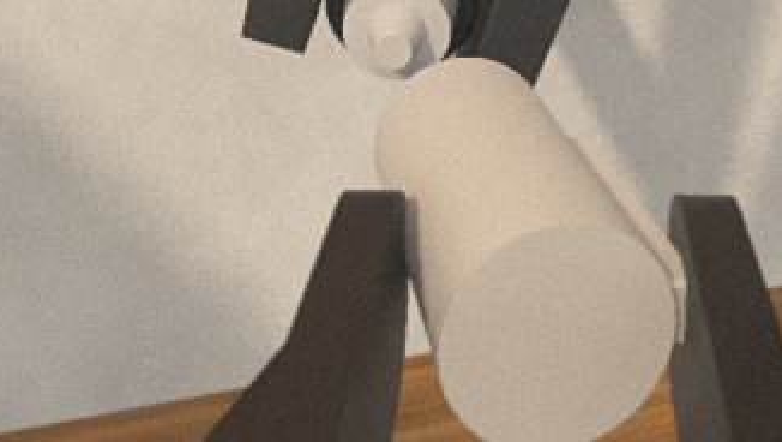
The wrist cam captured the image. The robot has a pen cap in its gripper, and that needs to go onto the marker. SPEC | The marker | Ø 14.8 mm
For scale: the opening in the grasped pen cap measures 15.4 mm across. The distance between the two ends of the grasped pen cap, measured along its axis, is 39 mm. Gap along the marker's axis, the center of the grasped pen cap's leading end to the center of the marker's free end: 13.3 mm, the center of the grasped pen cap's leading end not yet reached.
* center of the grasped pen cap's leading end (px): (461, 140)
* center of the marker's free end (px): (393, 52)
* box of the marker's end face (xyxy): [374, 35, 411, 69]
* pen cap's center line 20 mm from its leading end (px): (503, 224)
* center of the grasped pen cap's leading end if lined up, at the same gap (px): (384, 105)
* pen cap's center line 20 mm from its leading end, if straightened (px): (457, 249)
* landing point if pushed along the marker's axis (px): (462, 84)

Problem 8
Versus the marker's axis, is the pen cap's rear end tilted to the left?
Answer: no

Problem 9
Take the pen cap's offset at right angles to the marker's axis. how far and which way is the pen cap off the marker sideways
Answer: 8.7 mm right

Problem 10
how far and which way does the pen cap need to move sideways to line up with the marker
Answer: 8.7 mm left

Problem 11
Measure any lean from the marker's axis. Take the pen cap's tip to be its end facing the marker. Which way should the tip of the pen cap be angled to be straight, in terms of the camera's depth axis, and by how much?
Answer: Toward the camera, 8°

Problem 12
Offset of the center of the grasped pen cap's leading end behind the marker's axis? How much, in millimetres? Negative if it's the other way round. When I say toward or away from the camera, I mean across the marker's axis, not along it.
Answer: +3.5
